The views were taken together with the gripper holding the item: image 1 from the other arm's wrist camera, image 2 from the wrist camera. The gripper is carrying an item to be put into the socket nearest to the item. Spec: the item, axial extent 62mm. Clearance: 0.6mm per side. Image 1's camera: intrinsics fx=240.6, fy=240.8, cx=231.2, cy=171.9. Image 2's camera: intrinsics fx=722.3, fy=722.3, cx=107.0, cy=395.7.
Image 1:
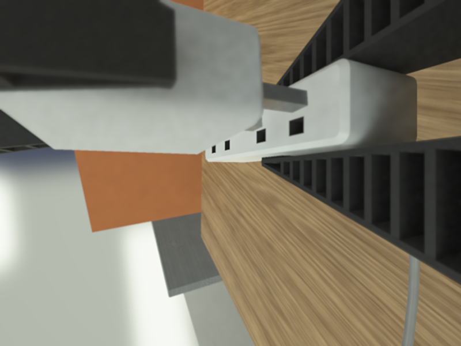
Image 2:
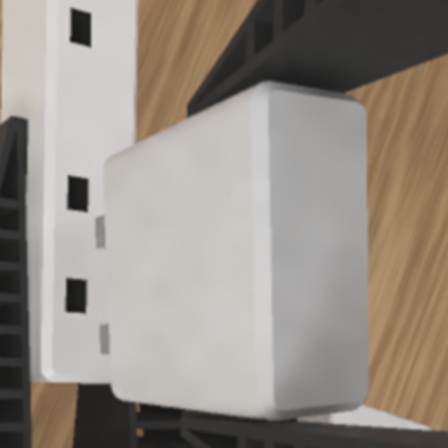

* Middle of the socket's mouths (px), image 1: [276, 132]
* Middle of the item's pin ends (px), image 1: [276, 114]
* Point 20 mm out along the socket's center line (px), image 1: [225, 127]
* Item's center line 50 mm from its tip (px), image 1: [95, 91]
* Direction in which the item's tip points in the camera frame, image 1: [0.90, 0.00, 0.43]
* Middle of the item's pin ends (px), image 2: [104, 286]
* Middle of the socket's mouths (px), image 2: [77, 244]
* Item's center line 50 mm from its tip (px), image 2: [260, 263]
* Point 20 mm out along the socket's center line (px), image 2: [122, 228]
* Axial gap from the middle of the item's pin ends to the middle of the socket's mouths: 6.3 mm
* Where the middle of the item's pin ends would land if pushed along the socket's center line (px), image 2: [91, 289]
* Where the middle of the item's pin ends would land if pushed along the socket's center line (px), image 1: [293, 116]

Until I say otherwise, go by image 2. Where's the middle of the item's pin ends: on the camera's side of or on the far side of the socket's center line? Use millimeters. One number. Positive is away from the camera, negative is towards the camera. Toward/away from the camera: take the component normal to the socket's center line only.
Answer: 0.3

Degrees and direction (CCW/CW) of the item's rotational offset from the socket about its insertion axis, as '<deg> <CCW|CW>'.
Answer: 5 CCW

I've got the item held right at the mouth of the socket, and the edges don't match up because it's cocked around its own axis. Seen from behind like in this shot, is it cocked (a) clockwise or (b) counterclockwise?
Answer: b

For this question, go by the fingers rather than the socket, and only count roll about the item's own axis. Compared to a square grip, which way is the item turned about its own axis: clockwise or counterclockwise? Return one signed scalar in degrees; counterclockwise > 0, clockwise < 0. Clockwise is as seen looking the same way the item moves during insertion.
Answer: 5

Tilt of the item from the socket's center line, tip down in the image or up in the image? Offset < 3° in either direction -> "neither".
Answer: neither

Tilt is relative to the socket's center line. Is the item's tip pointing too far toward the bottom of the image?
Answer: No
